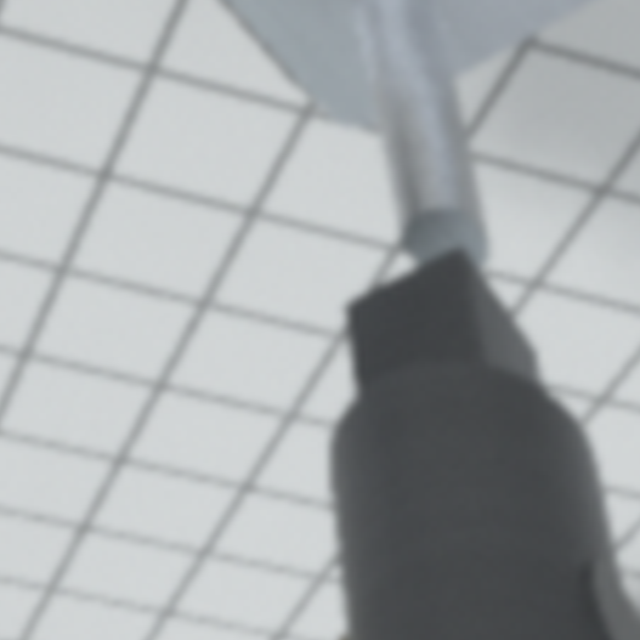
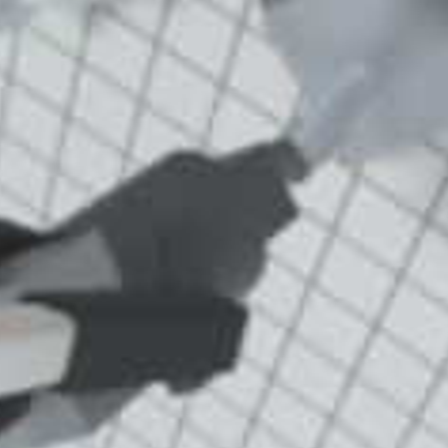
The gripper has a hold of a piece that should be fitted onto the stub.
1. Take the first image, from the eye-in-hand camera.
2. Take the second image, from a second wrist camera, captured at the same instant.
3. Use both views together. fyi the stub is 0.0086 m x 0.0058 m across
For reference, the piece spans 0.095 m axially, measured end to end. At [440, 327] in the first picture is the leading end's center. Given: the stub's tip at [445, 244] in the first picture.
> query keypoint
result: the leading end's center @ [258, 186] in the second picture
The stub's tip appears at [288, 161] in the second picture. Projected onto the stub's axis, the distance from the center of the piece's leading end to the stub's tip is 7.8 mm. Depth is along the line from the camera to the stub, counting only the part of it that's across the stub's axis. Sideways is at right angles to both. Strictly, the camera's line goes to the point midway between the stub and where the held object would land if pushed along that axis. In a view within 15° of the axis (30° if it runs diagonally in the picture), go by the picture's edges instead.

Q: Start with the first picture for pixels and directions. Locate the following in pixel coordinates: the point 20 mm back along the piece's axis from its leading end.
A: [470, 514]
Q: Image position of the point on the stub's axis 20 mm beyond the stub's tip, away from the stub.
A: [485, 439]
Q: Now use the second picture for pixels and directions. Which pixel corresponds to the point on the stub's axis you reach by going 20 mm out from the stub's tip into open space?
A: [232, 219]
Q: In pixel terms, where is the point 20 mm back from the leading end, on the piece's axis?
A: [194, 233]
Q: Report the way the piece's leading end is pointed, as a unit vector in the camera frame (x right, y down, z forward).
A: [0.46, -0.37, 0.81]
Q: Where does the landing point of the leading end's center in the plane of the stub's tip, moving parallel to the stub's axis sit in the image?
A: [280, 164]
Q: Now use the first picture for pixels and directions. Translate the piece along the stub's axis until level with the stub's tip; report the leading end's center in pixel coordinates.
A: [426, 254]
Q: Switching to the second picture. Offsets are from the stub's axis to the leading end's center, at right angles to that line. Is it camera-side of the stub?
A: No.
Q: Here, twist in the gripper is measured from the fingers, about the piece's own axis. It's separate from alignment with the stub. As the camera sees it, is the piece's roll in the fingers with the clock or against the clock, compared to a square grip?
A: against the clock
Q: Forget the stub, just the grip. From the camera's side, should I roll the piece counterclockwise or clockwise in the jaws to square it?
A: clockwise
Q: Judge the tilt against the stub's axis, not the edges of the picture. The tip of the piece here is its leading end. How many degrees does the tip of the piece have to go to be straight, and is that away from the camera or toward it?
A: 3.1°, toward the camera
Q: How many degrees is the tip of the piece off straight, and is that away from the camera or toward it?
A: 3.1°, away from the camera
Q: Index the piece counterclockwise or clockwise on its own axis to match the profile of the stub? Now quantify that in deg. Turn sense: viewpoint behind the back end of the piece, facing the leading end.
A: 2.6° counterclockwise
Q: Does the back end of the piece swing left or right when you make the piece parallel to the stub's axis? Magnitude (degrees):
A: 5.3° right
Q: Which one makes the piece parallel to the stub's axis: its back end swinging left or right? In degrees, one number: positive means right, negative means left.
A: 5.3
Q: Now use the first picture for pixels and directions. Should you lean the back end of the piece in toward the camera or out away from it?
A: away
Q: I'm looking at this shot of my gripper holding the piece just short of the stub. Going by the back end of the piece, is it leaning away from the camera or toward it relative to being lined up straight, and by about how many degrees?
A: Toward the camera, 6.0°
